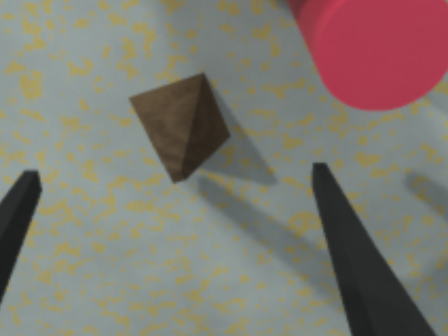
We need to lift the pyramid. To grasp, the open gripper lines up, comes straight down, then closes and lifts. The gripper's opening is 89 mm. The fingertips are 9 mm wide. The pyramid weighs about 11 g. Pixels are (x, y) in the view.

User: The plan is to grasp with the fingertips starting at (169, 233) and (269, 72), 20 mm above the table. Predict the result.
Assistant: A finger catches its edge, and pushes it aside.
